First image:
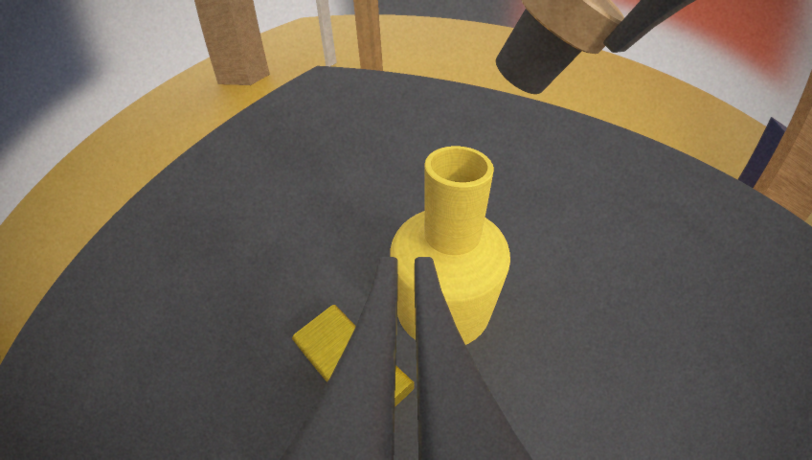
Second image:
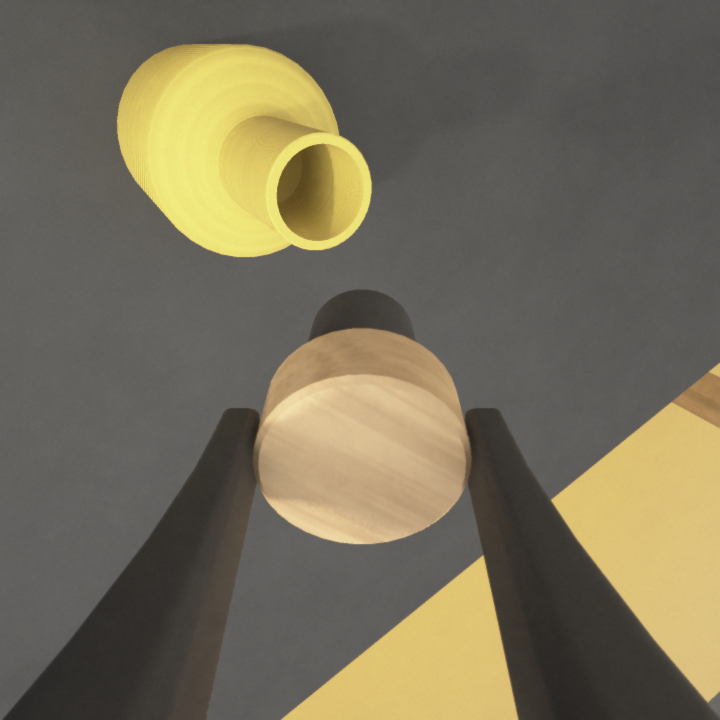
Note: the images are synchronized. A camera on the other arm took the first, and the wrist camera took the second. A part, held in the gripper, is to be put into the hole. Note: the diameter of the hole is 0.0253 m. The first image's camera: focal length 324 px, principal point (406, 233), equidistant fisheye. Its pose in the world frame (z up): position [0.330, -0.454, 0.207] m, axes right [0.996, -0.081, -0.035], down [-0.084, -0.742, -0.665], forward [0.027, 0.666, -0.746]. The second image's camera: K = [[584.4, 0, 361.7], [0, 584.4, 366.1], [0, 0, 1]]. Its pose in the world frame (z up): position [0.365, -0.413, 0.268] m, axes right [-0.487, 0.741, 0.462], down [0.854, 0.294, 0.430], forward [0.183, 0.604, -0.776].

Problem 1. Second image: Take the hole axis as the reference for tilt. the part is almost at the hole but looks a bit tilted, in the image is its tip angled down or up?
its tip is angled up.
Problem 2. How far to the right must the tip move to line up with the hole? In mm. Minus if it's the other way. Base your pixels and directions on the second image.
10
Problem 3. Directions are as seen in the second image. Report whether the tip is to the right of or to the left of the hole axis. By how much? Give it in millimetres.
Left, 10 mm
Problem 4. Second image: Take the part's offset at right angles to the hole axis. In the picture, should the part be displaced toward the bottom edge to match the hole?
No
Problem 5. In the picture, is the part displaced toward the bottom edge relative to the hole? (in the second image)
Yes
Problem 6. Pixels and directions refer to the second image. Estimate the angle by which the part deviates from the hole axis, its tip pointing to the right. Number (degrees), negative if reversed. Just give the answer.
28
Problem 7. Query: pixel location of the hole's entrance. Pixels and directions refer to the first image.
(459, 164)
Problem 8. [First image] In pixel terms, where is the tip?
(520, 73)
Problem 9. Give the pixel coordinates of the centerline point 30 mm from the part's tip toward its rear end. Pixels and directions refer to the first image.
(562, 18)
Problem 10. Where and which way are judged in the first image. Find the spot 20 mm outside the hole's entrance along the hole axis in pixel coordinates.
(462, 124)
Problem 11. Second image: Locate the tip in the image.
(362, 336)
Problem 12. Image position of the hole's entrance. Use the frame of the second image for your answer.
(321, 194)
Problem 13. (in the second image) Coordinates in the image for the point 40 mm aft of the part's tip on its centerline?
(362, 451)
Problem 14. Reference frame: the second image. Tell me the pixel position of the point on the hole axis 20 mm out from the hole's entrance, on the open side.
(355, 210)
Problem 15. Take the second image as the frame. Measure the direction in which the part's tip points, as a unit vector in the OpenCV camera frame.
[0.00, -0.51, 0.86]
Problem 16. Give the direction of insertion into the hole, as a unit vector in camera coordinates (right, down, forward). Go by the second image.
[-0.46, -0.43, 0.78]
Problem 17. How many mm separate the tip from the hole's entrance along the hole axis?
42 mm
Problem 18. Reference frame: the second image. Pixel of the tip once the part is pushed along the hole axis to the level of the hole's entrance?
(292, 277)
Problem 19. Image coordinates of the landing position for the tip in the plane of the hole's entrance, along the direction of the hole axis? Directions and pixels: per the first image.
(506, 157)
